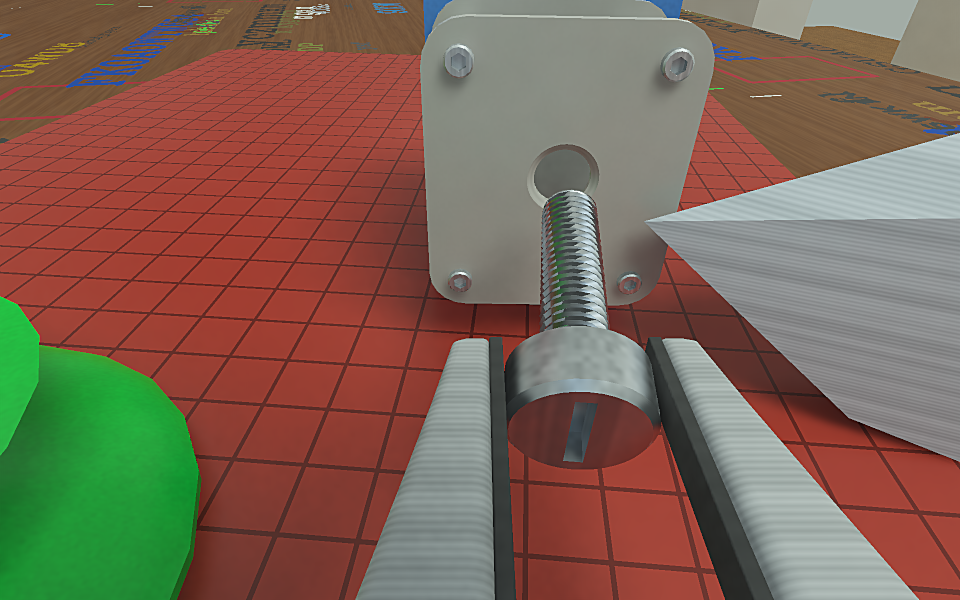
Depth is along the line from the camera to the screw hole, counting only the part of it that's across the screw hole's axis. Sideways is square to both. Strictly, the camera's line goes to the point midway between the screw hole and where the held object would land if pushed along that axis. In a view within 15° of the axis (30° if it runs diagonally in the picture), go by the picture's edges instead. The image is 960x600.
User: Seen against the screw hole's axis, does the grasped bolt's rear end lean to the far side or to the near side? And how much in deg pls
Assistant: 6° to the far side
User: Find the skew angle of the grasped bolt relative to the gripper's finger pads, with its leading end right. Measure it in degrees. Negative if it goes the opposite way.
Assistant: 5
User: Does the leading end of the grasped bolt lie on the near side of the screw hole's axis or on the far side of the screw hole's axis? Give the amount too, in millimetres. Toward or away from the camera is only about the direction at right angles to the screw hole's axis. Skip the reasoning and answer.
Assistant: 0.5 mm to the far side
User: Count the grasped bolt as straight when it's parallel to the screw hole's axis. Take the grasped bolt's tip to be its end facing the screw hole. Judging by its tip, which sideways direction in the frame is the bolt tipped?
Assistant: Right
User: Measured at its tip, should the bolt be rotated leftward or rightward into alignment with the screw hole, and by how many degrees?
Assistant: Leftward, 8°
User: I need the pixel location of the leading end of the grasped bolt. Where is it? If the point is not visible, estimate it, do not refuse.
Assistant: (569, 211)
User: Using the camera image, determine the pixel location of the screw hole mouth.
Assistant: (562, 179)
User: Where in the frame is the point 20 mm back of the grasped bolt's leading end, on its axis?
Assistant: (573, 309)
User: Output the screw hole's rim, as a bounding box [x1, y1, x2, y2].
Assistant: [534, 151, 591, 205]
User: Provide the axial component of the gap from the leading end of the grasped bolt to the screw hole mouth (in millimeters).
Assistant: 10.0
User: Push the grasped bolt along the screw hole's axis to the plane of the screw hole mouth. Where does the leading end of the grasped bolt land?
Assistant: (560, 183)
